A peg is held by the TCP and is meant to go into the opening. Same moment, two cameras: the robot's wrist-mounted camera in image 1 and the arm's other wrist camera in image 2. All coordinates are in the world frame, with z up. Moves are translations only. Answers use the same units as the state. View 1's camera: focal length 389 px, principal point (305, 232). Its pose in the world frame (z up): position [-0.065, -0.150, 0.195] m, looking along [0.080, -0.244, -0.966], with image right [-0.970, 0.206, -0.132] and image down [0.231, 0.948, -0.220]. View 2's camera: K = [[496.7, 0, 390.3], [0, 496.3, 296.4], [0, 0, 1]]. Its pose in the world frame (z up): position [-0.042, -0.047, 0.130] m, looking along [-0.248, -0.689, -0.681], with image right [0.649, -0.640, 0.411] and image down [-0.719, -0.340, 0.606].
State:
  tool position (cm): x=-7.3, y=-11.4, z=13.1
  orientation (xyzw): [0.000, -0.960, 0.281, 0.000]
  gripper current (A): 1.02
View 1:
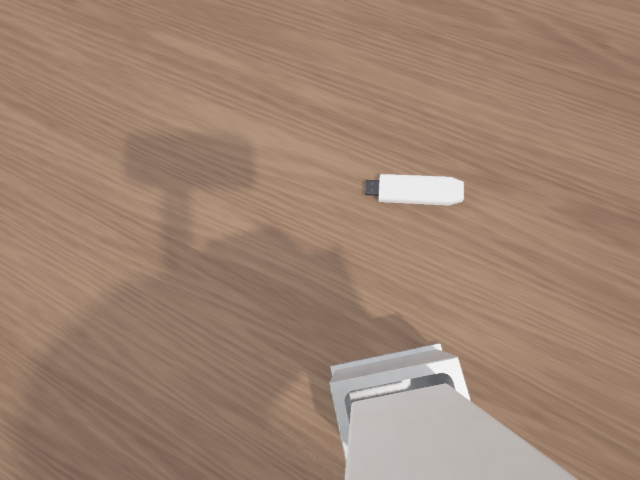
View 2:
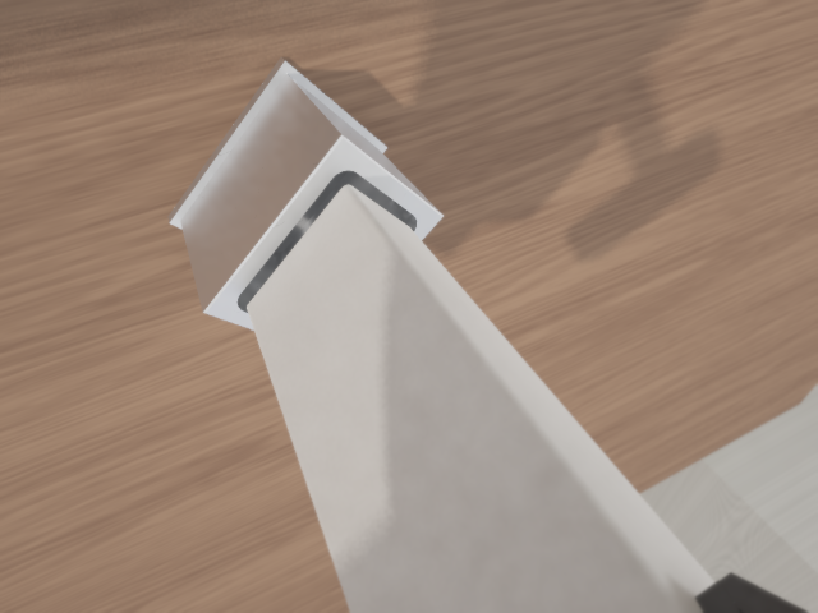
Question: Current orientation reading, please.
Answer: [0.000, -0.960, 0.281, 0.000]
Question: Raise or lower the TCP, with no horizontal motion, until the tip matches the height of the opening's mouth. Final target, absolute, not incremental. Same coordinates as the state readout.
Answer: x=-7.3, y=-11.4, z=12.9
